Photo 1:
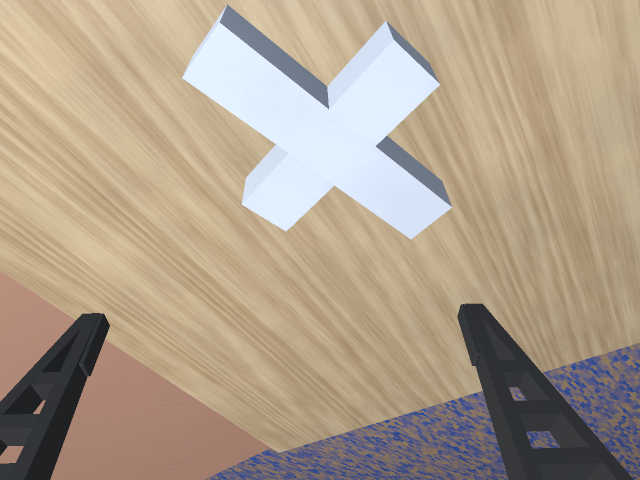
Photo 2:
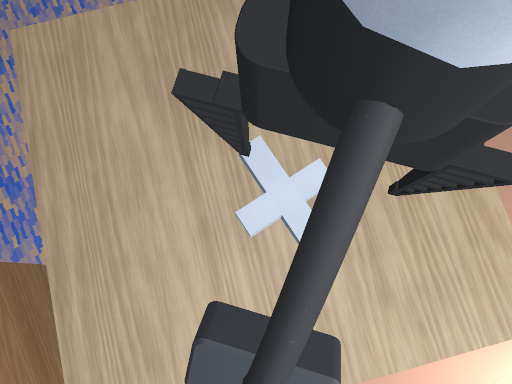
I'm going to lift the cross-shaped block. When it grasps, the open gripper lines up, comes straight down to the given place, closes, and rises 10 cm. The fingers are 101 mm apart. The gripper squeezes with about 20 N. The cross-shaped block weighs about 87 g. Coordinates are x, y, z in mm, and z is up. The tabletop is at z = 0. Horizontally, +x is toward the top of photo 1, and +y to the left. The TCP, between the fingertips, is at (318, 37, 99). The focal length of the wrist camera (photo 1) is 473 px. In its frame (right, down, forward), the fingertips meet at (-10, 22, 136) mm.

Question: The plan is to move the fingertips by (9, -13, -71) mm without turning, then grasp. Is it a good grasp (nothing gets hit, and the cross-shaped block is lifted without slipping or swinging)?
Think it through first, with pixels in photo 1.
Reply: Open fingertips: (193, 158) and (453, 152)
Their height above the table: 28 mm
Way in: clear.
Between the pads: nothing. They close 7 mm short of it.
Answer: No.

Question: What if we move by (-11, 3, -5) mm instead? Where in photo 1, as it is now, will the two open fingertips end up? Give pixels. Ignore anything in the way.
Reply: (111, 329) and (436, 321)

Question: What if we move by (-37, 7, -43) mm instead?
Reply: (151, 295) and (399, 288)

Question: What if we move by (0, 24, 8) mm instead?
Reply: (9, 343) and (378, 334)

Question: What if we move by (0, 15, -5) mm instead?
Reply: (60, 306) and (402, 297)

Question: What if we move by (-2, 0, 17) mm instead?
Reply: (90, 374) and (472, 363)

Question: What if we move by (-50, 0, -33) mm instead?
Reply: (169, 333) and (415, 326)

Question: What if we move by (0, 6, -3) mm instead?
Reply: (90, 312) and (436, 303)
